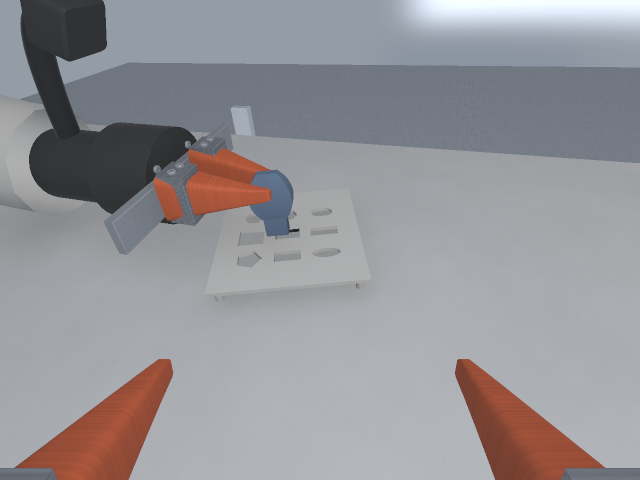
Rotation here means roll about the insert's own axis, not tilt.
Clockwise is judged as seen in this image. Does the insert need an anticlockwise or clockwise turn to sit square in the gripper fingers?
Clockwise
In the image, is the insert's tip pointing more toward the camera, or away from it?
Away
